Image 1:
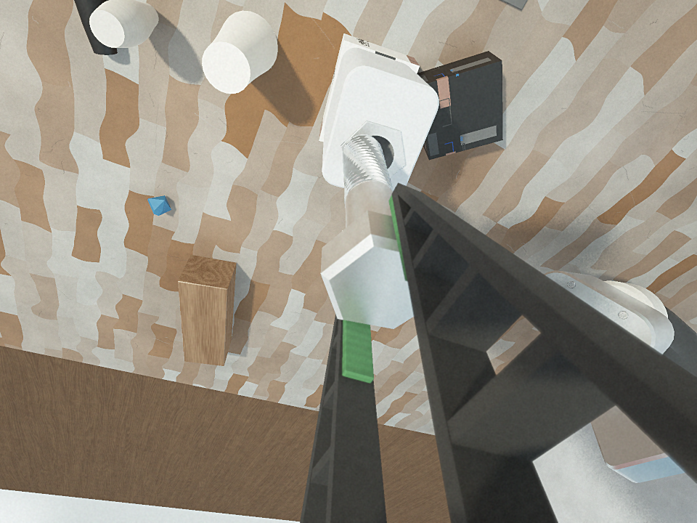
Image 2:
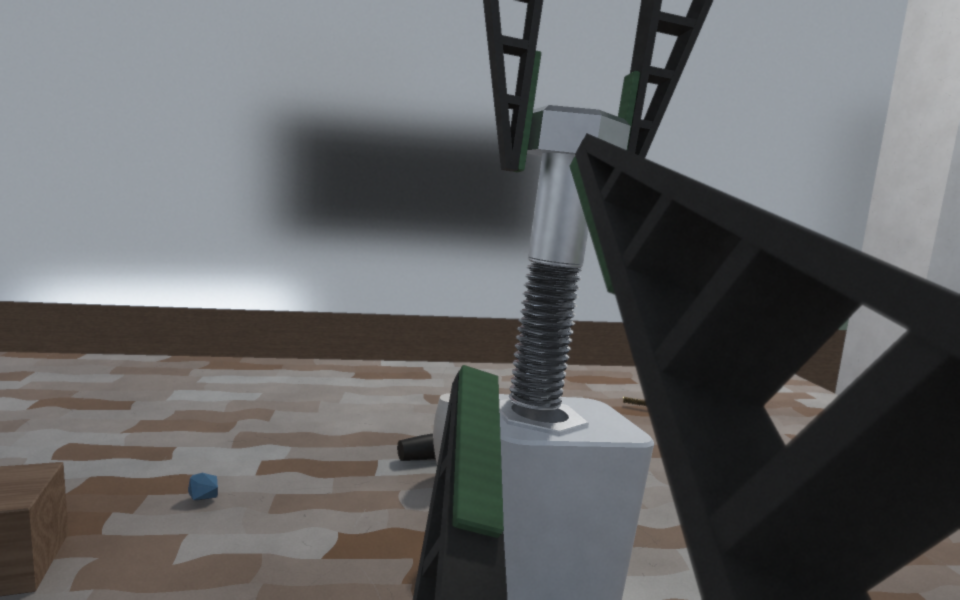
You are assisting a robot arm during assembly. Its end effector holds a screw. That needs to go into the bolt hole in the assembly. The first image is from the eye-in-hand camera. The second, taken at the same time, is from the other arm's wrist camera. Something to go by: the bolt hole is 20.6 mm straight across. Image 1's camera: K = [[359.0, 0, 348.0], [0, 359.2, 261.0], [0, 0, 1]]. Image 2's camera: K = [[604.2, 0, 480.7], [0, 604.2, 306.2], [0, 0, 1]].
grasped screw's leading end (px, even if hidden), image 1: [362, 153]
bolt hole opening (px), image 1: [373, 156]
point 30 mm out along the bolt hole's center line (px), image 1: [380, 180]
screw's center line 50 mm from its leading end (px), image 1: [369, 201]
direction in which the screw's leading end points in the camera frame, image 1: [-0.03, -0.61, 0.79]
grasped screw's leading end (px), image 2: [534, 402]
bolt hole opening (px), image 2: [540, 411]
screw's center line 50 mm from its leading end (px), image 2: [554, 266]
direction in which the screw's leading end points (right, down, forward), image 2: [-0.13, 0.98, 0.17]
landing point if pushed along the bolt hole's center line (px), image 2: [533, 405]
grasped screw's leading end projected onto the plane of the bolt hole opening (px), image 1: [362, 152]

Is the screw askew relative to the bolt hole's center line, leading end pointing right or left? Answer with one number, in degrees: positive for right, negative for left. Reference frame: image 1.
1

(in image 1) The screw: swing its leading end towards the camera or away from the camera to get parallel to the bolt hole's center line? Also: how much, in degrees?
away, 1 degree

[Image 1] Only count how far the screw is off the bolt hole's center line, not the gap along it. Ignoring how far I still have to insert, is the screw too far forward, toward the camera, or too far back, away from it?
It's too far forward.

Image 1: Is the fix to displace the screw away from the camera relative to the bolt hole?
Yes
